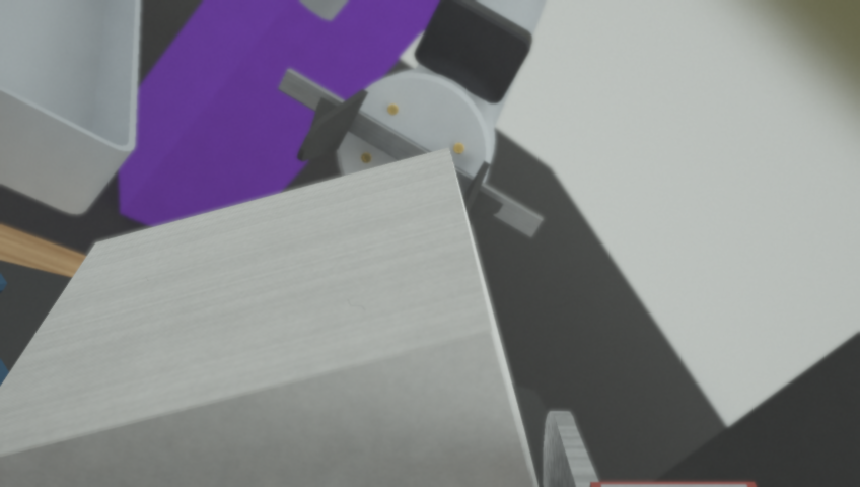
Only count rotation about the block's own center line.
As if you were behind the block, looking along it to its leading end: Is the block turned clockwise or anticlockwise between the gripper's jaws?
anticlockwise
